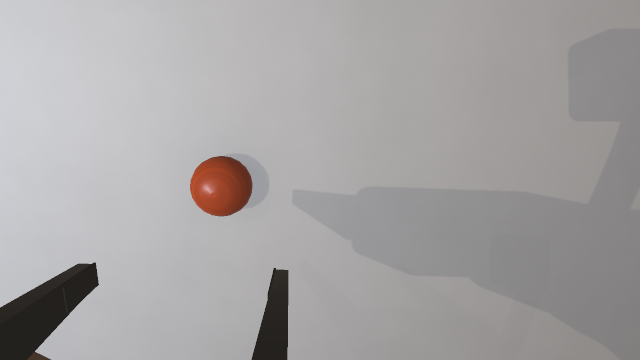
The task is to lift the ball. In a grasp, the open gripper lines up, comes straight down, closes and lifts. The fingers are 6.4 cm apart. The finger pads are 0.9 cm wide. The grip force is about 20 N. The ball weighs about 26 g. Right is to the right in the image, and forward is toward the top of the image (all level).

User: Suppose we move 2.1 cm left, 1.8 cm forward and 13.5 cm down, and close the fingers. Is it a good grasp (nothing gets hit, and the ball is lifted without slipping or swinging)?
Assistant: No.

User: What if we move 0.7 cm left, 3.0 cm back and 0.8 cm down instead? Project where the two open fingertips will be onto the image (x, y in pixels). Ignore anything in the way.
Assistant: (103, 330) and (260, 335)

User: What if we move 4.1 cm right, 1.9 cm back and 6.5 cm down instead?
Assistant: (246, 244) and (363, 248)

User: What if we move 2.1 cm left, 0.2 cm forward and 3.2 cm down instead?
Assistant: (91, 232) and (234, 237)
